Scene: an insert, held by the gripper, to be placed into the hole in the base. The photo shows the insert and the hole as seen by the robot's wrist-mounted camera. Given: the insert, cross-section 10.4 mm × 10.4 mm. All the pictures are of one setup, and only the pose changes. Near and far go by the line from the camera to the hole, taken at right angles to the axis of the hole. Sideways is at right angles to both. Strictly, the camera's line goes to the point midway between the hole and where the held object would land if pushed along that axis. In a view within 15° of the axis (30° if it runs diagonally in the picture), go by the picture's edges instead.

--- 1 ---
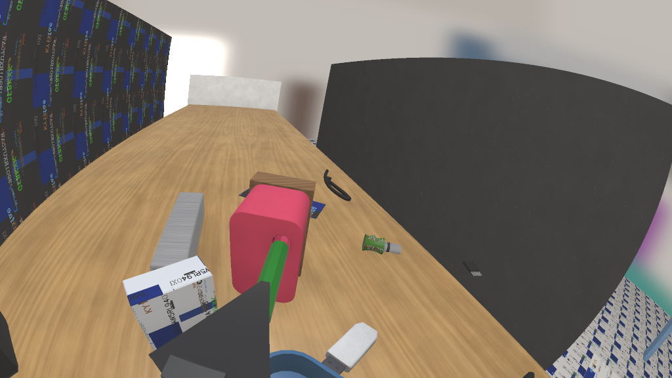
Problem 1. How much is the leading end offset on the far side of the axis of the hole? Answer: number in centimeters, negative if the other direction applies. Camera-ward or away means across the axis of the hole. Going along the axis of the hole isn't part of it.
0.00
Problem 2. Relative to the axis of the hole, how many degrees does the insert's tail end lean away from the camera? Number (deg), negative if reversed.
0.0
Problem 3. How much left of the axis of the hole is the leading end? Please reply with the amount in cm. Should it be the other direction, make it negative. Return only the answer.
0.00

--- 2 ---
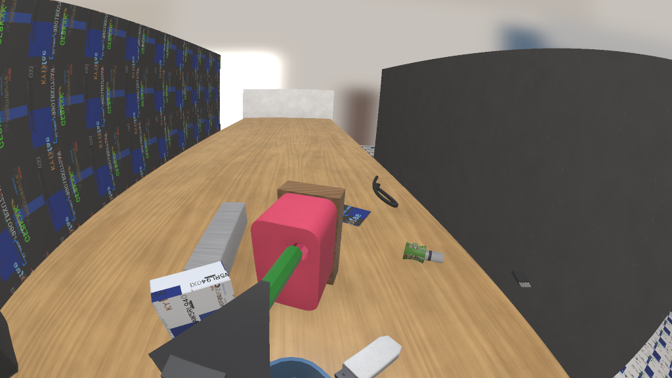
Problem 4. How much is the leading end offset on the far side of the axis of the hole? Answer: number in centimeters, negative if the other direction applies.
-0.10
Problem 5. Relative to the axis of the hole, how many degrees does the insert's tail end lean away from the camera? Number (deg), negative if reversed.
-3.0
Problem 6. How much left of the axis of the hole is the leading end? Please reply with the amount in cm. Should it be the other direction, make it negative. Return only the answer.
0.24

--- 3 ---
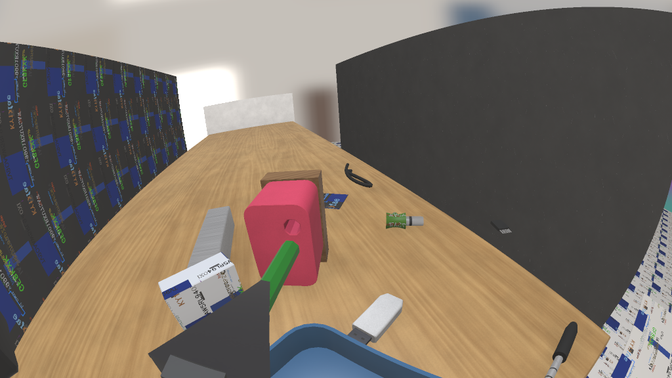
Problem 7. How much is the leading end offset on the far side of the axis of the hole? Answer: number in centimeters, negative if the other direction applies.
-0.19
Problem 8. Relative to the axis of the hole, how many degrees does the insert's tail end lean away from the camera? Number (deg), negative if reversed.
2.8
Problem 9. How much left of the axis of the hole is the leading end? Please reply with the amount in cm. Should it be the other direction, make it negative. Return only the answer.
-0.42
